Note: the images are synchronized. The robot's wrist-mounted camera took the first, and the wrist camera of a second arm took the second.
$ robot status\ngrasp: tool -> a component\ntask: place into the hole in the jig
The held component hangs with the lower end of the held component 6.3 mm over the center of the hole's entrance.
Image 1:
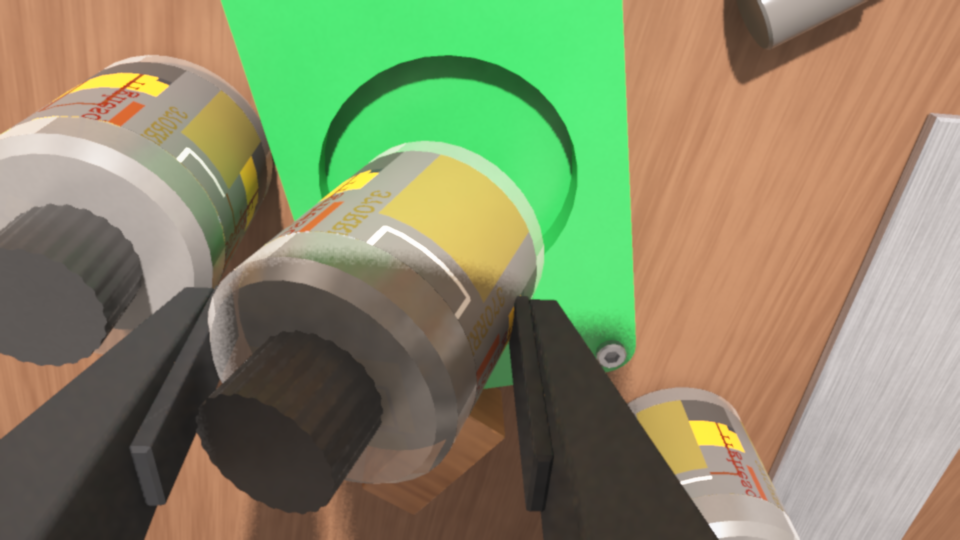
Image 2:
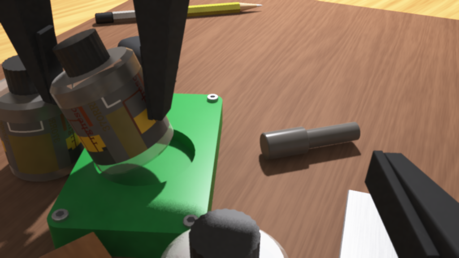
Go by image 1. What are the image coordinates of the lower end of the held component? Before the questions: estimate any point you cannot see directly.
x=447, y=235

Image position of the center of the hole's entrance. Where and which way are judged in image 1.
x=449, y=185

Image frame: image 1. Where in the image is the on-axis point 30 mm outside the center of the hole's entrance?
x=447, y=274

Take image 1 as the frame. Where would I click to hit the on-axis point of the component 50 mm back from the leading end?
x=288, y=426

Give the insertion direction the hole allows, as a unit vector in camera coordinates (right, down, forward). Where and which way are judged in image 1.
[-0.03, -0.53, 0.85]

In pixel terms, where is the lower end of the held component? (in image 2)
x=137, y=150

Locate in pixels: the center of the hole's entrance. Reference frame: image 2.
x=145, y=153

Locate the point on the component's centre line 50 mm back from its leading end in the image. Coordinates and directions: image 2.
x=80, y=50

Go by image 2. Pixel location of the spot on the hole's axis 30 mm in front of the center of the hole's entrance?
x=138, y=96

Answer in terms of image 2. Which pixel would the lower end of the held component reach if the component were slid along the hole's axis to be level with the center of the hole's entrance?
x=139, y=161

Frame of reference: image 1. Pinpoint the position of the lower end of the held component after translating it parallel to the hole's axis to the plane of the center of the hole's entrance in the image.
x=447, y=219

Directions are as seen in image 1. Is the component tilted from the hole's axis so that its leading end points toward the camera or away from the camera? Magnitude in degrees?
toward, 1°

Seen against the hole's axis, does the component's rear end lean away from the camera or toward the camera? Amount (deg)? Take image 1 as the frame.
away, 1°

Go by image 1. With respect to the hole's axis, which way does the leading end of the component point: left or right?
right

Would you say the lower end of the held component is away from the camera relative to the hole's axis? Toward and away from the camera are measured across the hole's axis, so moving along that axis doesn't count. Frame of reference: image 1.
yes

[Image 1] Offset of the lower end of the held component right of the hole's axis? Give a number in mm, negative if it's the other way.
-0.1

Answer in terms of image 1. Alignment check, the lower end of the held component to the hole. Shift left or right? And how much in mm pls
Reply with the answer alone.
right, 0.1 mm

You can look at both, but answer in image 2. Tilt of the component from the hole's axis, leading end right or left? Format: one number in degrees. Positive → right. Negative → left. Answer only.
+20

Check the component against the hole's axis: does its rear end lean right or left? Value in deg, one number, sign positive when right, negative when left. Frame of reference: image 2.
-20
